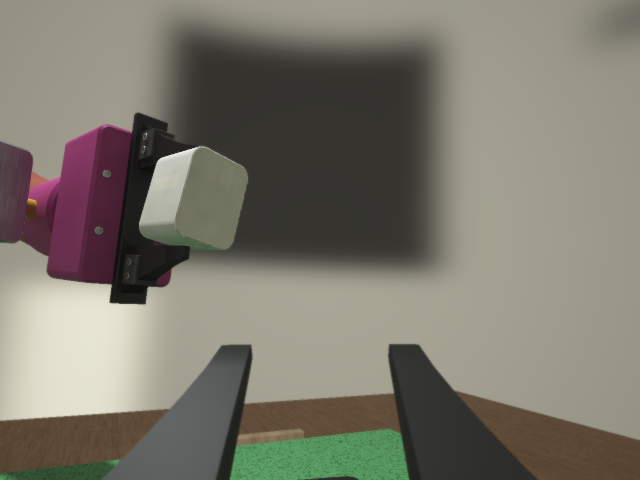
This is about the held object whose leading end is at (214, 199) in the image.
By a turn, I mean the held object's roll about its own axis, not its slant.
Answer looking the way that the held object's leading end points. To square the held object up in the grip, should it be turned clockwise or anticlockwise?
Clockwise
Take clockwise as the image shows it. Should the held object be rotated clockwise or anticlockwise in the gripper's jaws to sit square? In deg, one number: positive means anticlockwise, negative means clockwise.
9
